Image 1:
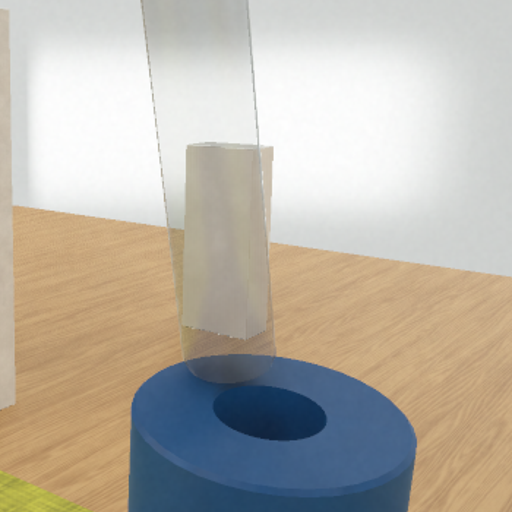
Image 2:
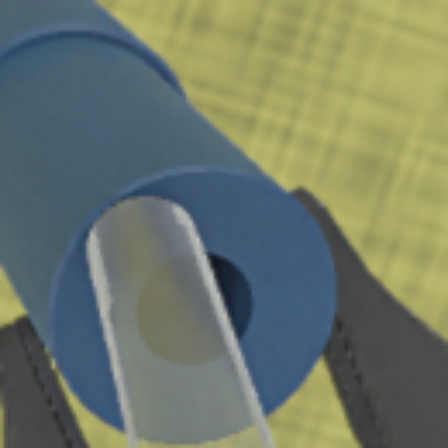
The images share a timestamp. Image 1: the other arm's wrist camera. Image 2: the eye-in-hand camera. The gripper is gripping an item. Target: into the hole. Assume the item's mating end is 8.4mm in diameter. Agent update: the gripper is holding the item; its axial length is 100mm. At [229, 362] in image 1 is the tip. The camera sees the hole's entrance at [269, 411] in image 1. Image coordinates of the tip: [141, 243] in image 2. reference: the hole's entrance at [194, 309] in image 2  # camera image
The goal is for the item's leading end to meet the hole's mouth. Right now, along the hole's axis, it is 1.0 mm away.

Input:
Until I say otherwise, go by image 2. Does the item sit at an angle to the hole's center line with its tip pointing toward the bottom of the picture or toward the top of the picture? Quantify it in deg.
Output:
up, 5°
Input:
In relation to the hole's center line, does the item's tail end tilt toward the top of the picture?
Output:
no
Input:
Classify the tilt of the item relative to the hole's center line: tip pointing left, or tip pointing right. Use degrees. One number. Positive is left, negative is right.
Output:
-8
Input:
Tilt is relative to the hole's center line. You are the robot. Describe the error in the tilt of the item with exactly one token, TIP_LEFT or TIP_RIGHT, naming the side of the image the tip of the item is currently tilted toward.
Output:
TIP_RIGHT
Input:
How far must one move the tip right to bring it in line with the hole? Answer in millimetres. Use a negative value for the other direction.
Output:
4.6
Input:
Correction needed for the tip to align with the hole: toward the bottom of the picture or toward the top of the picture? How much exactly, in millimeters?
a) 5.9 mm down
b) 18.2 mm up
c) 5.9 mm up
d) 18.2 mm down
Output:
a
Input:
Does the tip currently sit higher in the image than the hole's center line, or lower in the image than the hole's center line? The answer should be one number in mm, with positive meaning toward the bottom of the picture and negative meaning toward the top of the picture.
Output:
-5.9
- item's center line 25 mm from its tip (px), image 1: [203, 93]
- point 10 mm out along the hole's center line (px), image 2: [232, 356]
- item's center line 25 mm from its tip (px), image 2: [186, 396]
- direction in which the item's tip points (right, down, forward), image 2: [0.00, -0.36, 0.93]
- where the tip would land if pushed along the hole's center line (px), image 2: [138, 239]
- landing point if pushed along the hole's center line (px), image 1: [229, 372]
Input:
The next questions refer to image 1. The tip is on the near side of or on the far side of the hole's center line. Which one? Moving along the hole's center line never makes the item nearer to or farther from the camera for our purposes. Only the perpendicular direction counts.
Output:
far side
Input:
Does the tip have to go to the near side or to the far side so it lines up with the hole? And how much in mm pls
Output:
near side, 6.5 mm
